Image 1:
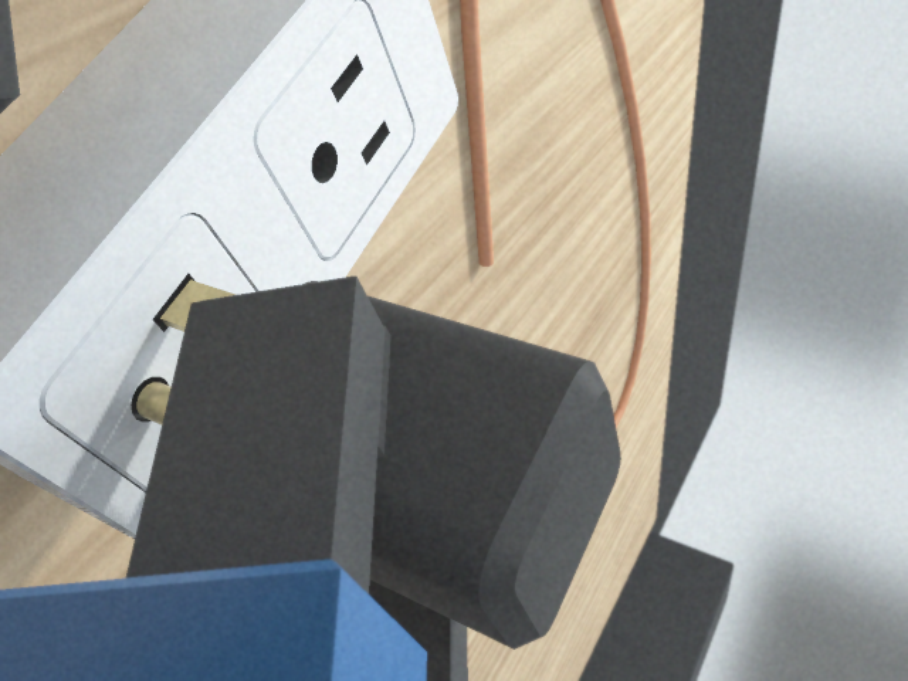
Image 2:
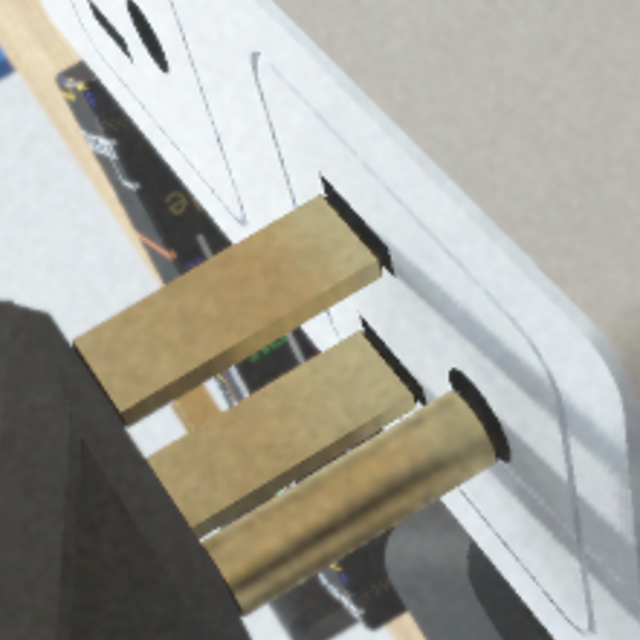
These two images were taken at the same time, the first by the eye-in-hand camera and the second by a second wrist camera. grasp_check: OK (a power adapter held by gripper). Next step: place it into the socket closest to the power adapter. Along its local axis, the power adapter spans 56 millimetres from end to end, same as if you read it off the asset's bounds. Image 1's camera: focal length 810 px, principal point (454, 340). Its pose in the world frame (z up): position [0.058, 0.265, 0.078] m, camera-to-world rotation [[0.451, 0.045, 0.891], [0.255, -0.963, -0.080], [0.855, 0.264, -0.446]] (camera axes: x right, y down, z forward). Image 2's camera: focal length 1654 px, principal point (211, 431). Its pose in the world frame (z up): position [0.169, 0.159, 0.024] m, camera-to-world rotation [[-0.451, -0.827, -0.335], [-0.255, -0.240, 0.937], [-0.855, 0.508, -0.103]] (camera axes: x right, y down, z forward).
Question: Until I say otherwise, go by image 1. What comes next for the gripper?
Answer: It's lined up and straight, so guide it straight in.
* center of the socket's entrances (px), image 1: (178, 361)
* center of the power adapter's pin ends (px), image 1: (177, 361)
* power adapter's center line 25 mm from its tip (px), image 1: (330, 421)
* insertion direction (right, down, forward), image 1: [-0.86, -0.26, 0.45]
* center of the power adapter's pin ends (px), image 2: (421, 356)
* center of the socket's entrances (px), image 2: (422, 350)
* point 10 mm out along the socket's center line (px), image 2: (273, 439)
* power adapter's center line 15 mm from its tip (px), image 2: (197, 491)
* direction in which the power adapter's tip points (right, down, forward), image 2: [0.85, -0.51, 0.10]
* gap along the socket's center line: 0 mm
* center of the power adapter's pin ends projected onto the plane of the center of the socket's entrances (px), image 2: (424, 354)
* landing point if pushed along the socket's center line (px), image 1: (176, 361)
